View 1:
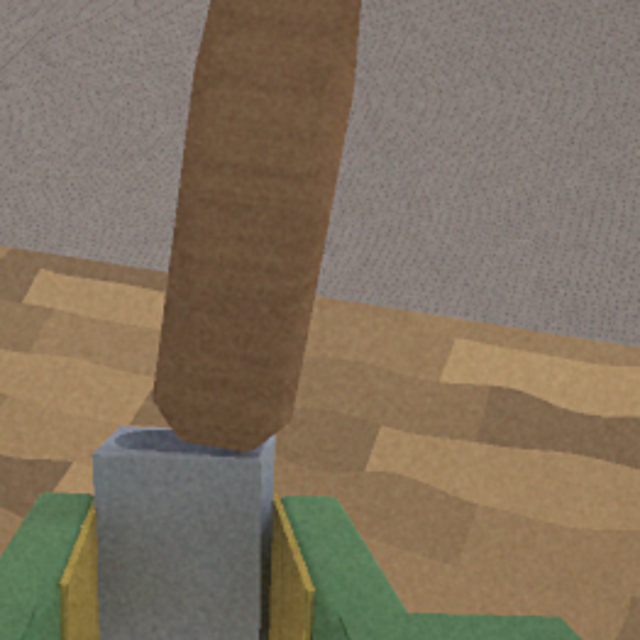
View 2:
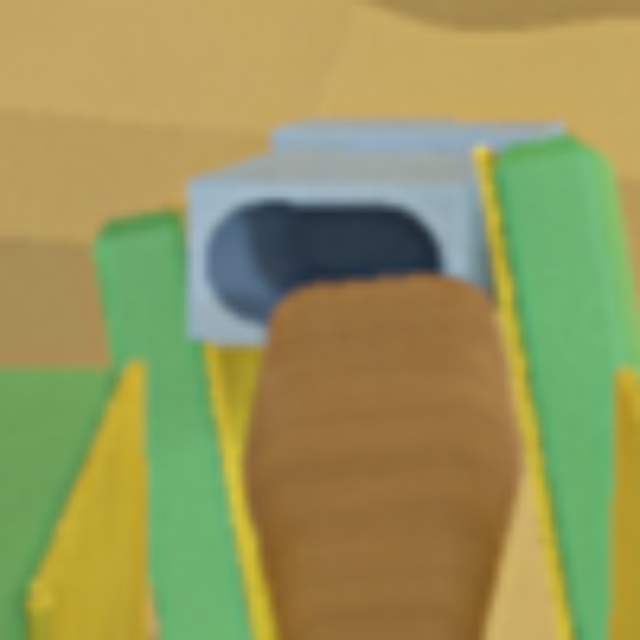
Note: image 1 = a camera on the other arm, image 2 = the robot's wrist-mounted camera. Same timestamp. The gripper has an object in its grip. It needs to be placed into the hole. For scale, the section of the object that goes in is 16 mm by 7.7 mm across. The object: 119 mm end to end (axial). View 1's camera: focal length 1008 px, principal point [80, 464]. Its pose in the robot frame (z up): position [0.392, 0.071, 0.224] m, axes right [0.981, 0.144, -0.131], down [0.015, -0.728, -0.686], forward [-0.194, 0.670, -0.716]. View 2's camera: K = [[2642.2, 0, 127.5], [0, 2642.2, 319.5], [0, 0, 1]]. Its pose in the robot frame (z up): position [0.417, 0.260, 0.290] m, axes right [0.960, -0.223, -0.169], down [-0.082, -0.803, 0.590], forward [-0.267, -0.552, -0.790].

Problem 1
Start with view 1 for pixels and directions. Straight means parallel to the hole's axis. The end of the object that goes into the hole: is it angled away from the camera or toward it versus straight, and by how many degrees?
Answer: Away from the camera, 6°
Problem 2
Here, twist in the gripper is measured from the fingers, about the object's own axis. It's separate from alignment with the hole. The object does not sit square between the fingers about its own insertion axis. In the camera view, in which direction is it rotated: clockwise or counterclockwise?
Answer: Counterclockwise
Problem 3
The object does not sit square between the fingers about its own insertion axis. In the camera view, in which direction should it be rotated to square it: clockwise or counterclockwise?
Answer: Clockwise
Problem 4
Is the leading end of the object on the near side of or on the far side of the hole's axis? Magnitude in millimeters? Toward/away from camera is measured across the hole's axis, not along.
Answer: near side, 4.6 mm
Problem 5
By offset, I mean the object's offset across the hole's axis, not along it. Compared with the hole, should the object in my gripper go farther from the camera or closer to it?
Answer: It should go farther from the camera.
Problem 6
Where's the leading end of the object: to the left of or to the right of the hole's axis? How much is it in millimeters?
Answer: right, 3.7 mm
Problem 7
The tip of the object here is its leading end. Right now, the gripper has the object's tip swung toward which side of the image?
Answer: Left
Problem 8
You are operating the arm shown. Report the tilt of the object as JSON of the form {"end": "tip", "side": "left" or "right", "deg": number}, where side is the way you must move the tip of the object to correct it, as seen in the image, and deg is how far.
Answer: {"end": "tip", "side": "right", "deg": 8}
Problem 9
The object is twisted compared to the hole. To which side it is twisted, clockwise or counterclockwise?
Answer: Counterclockwise
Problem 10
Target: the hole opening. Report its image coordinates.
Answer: [184, 441]
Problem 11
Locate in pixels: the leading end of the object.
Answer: [216, 439]
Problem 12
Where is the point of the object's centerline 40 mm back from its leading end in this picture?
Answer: [274, 70]
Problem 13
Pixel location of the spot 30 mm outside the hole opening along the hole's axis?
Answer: [181, 184]
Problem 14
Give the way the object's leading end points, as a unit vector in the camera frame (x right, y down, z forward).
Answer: [-0.09, 0.91, 0.42]
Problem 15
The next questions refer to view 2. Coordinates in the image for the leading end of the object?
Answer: [381, 322]
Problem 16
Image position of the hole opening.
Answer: [322, 264]
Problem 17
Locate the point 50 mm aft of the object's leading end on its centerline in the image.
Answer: [381, 522]
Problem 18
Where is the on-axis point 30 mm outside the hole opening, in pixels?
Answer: [230, 317]
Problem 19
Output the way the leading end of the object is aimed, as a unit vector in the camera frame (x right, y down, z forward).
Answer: [0.09, -0.21, 0.97]
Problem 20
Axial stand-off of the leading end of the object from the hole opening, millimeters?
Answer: 1.5 mm
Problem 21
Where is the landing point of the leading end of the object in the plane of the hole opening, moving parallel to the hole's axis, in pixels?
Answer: [385, 319]
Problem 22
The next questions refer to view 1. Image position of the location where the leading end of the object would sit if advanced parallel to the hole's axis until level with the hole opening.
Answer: [216, 452]
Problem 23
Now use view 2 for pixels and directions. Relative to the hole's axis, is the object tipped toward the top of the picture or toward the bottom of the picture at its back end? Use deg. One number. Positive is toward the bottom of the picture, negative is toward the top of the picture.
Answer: 4
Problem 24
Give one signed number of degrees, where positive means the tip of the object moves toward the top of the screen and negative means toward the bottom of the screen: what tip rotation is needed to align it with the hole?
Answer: -4
